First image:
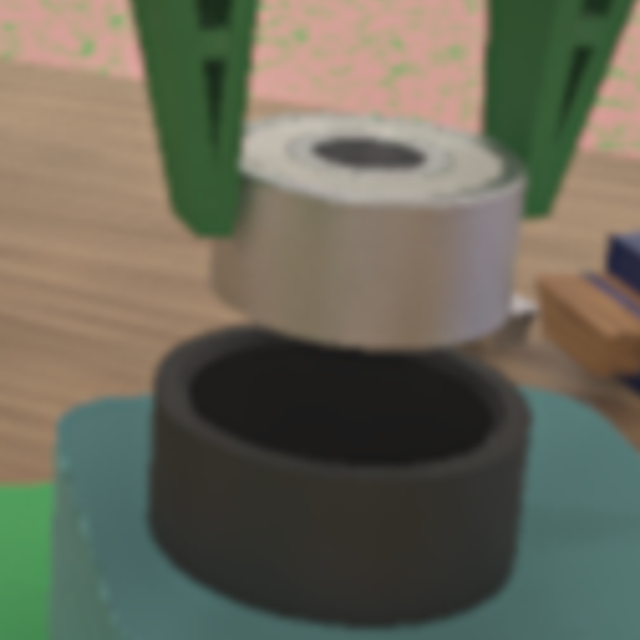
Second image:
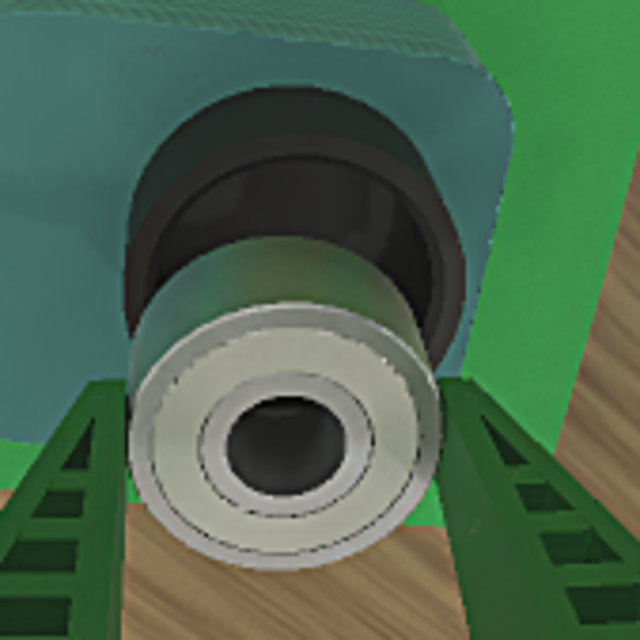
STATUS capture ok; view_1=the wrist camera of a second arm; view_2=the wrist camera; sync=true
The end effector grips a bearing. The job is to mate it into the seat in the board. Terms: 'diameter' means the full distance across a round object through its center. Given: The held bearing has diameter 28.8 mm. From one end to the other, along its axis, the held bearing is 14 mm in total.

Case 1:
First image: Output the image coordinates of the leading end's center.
(357, 288)
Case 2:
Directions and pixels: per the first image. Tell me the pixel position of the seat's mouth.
(339, 391)
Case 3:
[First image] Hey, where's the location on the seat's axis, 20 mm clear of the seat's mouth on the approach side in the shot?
(355, 193)
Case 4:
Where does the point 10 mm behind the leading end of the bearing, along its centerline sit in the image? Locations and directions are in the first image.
(366, 189)
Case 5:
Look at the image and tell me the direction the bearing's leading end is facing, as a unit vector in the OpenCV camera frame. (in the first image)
[-0.02, 0.96, 0.27]
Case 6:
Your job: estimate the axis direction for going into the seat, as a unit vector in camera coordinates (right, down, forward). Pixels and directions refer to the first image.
[-0.02, 0.96, 0.27]
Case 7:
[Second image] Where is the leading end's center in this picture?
(276, 369)
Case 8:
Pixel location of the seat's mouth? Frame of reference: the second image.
(296, 296)
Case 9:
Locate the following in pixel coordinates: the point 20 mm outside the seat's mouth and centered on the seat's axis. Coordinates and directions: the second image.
(314, 400)
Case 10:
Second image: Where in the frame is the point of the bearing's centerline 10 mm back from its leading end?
(283, 425)
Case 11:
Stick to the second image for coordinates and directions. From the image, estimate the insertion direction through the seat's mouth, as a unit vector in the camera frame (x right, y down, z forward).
[0.00, -0.43, 0.90]
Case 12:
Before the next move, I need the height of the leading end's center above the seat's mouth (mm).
9.1
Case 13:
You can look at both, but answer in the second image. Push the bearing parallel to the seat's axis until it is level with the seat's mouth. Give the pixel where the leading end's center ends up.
(270, 324)
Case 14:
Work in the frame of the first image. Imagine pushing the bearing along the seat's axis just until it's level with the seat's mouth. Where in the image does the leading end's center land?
(350, 375)
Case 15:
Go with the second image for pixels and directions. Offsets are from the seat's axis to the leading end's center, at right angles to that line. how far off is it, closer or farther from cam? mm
farther, 2.7 mm
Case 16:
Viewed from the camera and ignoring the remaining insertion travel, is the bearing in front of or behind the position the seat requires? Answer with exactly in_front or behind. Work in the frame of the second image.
behind
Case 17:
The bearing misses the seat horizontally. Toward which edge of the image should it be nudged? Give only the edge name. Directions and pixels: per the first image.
left
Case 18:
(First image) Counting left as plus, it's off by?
-0.9 mm
